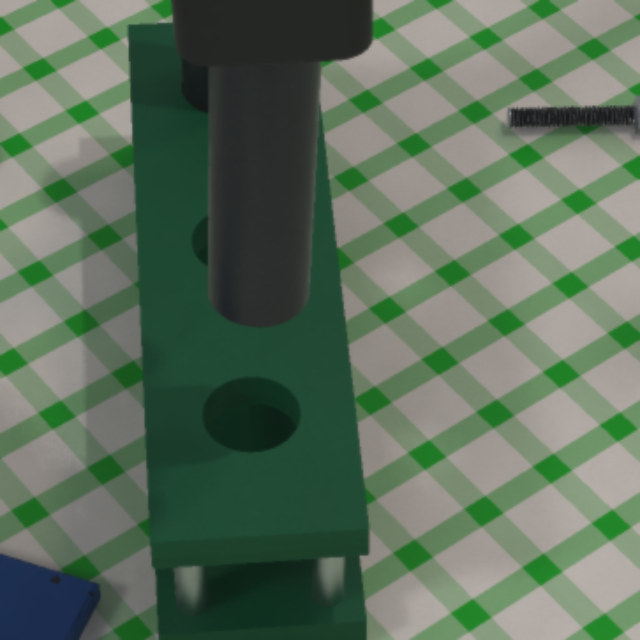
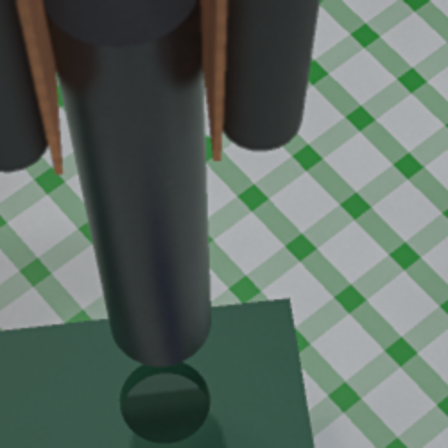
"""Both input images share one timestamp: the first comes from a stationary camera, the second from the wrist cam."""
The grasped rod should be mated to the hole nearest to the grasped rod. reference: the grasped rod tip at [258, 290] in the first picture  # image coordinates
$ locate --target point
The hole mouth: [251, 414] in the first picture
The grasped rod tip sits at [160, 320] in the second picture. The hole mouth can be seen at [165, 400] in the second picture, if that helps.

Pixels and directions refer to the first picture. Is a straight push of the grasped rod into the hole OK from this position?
Not yet. Tilt the grasped rod's top 2° left, pivoting on its tip. Shift the grasped rod 1.5 mm left. Then slide it straight in.
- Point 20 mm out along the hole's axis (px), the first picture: [248, 325]
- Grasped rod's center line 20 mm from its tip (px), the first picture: [261, 188]
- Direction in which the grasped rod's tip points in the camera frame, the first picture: [-0.05, 0.65, 0.76]
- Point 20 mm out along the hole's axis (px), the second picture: [161, 352]
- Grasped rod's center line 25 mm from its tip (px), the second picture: [149, 226]
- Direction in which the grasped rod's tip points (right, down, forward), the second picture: [0.01, 0.37, 0.93]
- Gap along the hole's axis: 27.8 mm
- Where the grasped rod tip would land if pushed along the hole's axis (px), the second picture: [166, 391]
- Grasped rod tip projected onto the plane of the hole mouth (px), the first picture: [261, 415]
